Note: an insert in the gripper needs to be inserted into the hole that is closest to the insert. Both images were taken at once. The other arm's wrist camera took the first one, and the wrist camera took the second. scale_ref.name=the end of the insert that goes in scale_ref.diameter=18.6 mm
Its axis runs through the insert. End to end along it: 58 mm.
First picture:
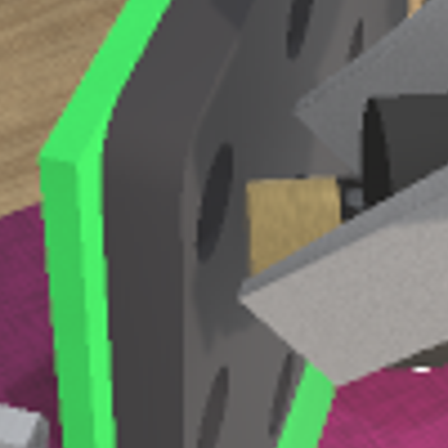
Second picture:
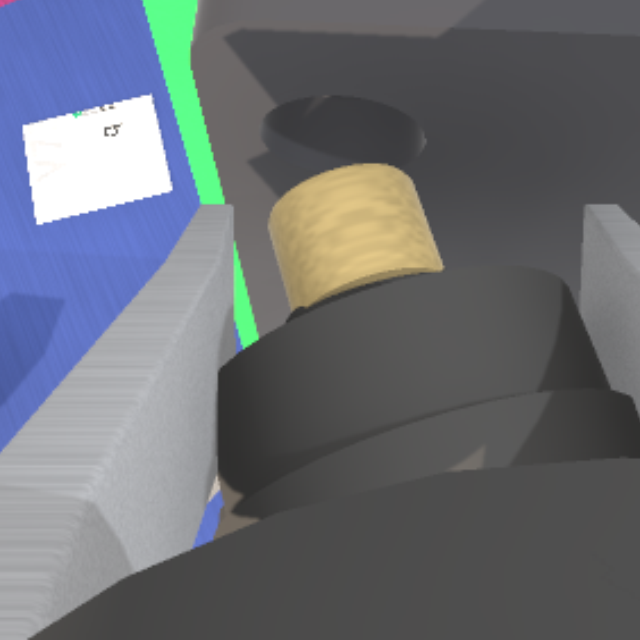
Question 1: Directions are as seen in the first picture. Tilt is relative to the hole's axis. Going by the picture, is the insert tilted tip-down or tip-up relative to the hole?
tip-down
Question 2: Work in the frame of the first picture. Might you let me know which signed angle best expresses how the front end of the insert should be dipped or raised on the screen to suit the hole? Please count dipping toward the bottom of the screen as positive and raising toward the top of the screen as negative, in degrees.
-15°
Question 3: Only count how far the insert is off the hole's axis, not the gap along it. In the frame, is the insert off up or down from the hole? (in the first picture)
down
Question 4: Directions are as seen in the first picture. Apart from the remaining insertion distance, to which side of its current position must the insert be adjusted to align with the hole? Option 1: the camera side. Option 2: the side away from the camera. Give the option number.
1
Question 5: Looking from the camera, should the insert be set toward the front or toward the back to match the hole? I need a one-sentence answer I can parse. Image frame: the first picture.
It should be set toward the front.
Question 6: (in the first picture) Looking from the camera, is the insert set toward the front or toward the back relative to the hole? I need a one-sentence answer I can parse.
It is set toward the back.
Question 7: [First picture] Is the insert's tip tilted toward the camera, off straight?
Yes.
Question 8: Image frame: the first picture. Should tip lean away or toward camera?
away
